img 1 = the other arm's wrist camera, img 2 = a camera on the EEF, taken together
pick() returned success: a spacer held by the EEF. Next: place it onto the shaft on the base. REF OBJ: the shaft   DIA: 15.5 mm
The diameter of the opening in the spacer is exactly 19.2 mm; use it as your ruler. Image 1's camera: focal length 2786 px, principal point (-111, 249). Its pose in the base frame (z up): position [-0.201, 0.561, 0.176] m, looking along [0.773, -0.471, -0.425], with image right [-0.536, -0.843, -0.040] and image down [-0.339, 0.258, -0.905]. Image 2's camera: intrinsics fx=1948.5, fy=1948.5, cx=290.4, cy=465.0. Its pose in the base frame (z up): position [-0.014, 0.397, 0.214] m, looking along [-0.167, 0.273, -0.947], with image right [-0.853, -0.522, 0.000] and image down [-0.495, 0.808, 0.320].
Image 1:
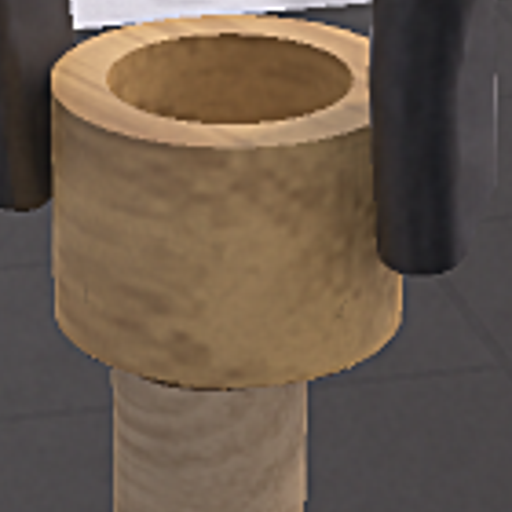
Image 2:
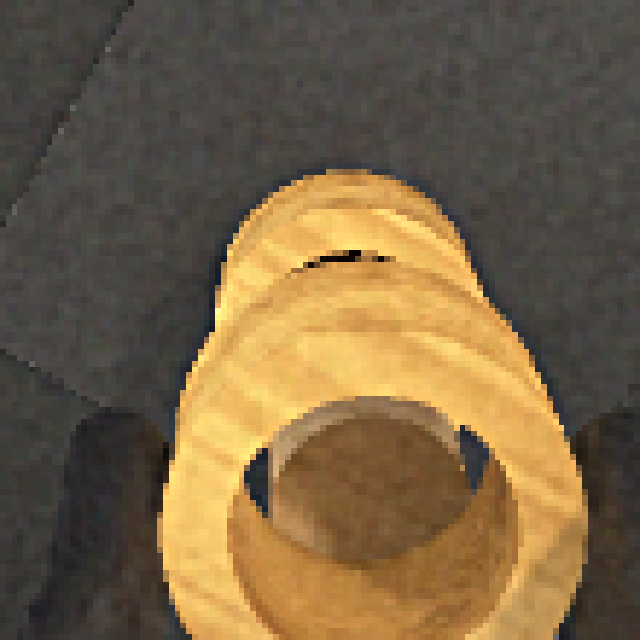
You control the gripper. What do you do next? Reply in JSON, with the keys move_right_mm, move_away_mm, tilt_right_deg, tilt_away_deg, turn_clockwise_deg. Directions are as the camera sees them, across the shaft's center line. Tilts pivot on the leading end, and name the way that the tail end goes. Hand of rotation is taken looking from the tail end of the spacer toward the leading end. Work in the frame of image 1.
{"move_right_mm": -1.3, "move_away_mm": -5.8, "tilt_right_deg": 0, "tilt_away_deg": 0, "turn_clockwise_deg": 0}
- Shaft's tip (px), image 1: (209, 345)
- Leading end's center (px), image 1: (226, 309)
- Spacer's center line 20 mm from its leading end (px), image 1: (229, 80)
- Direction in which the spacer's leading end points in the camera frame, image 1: [0.04, 0.90, 0.42]
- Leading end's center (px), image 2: (362, 441)
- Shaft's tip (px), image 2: (371, 512)
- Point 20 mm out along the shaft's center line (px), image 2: (383, 615)
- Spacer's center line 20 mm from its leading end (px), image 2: (373, 534)
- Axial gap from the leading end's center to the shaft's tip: 0.3 mm
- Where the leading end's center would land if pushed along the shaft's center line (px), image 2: (362, 439)
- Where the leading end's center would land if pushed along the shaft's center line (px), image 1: (226, 313)
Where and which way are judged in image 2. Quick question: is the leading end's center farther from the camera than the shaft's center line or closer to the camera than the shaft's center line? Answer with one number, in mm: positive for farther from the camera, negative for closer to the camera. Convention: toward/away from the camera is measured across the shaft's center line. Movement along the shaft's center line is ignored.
-5.9
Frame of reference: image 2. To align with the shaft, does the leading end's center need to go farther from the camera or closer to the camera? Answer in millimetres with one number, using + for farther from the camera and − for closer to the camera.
5.9
